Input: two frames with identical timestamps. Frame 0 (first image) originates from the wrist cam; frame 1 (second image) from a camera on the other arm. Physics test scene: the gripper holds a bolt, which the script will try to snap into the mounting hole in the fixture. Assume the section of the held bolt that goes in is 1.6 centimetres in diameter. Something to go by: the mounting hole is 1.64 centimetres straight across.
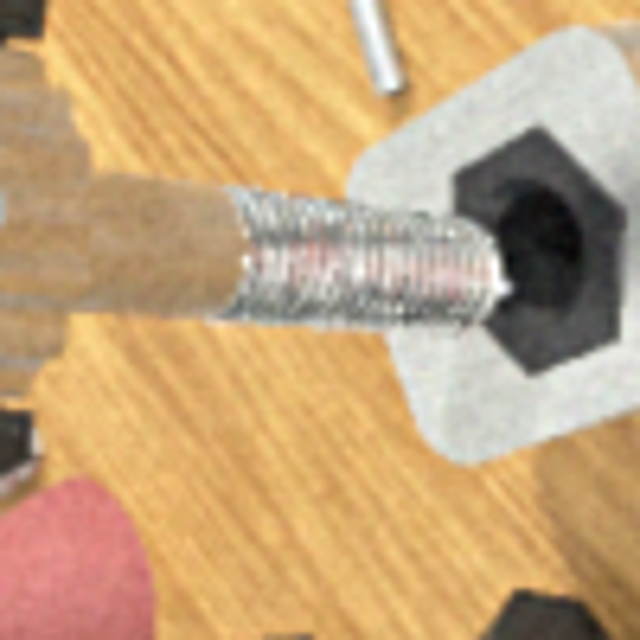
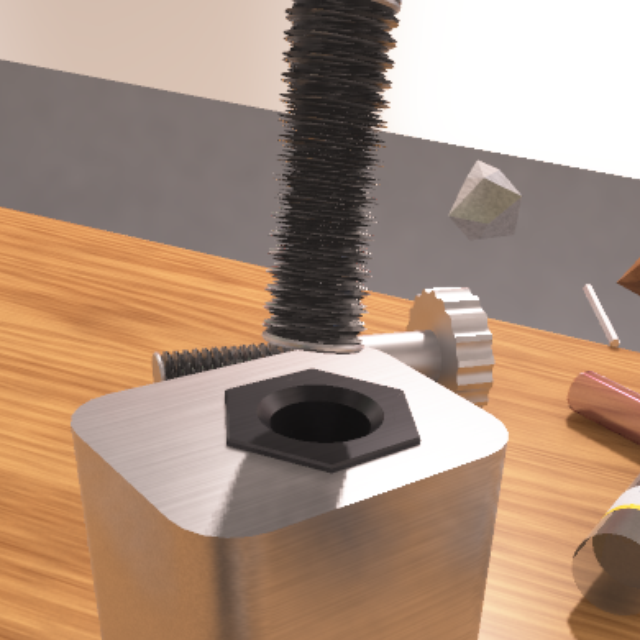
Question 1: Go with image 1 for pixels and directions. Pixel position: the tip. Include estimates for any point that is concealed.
(454, 276)

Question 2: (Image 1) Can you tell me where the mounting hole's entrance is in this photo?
(529, 253)

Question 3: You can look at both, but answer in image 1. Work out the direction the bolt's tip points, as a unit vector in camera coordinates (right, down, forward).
[0.72, 0.07, 0.69]

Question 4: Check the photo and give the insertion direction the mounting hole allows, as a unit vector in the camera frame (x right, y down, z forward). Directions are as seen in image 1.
[0.80, -0.16, 0.58]

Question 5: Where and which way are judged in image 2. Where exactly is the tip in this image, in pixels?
(312, 344)

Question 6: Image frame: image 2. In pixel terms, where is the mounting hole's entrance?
(321, 412)

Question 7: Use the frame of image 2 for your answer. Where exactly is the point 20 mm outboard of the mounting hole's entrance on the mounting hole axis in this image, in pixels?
(323, 290)

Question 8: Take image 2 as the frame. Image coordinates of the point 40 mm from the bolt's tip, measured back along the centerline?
(339, 50)

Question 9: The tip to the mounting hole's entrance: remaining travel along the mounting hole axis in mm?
12.1 mm

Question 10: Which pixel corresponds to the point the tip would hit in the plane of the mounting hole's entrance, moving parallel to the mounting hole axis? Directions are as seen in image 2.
(311, 416)

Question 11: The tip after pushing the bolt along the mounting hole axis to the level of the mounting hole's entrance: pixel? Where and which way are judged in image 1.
(520, 261)

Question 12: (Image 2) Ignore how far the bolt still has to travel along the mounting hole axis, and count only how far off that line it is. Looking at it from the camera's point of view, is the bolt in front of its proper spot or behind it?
front

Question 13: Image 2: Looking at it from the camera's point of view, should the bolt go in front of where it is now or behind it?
behind

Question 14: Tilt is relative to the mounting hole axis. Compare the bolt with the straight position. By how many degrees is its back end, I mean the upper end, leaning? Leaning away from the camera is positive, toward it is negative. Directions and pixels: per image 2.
+15°

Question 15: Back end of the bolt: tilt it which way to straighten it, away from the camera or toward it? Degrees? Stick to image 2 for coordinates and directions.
Toward the camera, 15°

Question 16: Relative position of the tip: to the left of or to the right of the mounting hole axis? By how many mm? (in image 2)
left, 1.5 mm
